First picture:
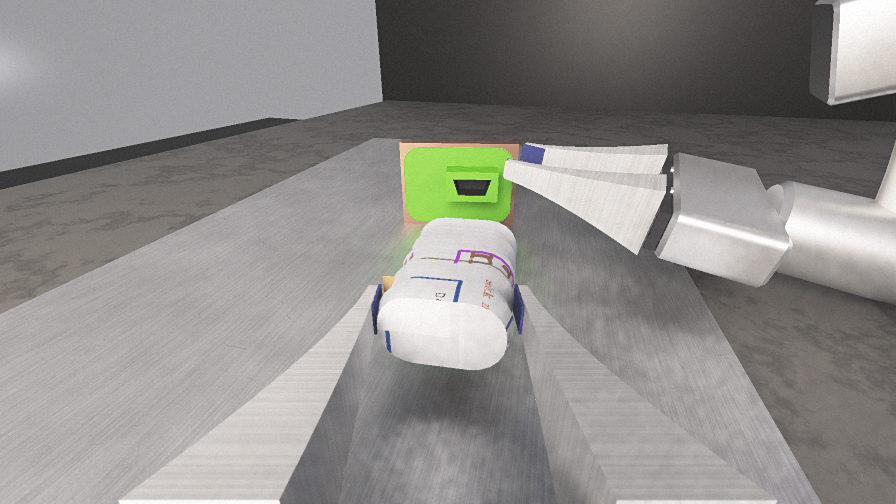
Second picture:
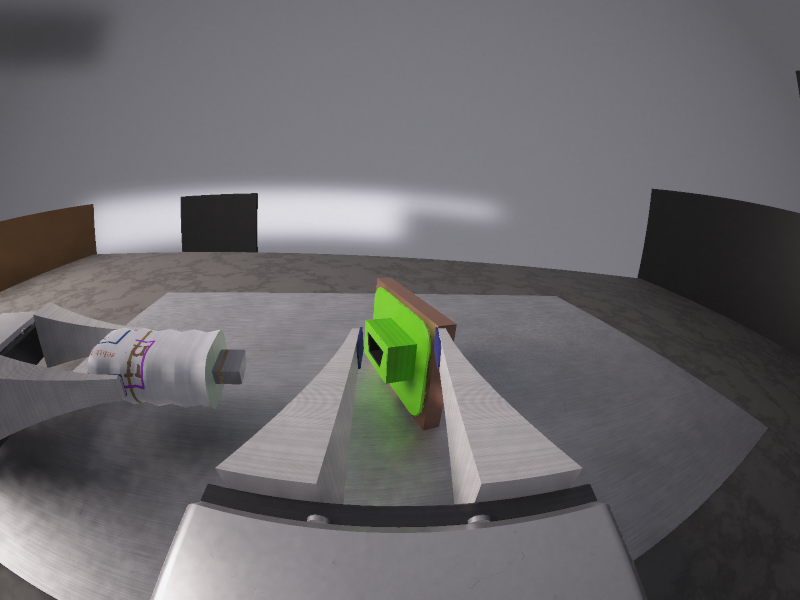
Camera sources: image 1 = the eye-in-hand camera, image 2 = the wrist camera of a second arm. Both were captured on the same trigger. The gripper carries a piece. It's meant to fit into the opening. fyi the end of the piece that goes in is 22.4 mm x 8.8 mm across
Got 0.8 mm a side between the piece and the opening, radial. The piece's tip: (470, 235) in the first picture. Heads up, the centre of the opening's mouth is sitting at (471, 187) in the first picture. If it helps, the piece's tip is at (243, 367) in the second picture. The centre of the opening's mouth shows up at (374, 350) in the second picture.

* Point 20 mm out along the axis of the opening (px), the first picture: (471, 198)
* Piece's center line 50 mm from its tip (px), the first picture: (455, 286)
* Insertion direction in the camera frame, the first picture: [0.06, -0.47, 0.88]
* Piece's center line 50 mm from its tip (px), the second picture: (154, 365)
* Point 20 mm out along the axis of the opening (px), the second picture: (337, 354)
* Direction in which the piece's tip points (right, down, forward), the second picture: [0.95, 0.00, 0.30]
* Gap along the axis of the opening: 69 mm
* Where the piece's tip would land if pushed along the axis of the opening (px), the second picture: (374, 355)
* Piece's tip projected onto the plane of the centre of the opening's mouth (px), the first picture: (471, 192)
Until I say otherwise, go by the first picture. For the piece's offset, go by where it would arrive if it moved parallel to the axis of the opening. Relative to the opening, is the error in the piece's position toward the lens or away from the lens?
Away from the lens
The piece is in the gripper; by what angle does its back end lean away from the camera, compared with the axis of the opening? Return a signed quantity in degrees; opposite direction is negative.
-1
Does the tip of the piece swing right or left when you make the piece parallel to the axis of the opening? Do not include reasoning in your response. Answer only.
Left
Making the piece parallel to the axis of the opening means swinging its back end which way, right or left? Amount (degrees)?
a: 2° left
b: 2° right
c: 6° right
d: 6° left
c
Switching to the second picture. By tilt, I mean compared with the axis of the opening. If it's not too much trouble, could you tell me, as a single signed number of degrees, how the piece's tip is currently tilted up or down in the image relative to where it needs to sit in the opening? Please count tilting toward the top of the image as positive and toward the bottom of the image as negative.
-4°
